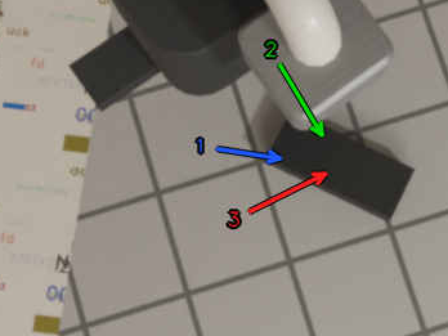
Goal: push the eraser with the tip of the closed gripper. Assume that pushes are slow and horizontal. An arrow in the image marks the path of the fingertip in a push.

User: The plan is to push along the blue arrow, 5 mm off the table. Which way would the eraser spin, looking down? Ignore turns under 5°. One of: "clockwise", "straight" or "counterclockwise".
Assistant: straight
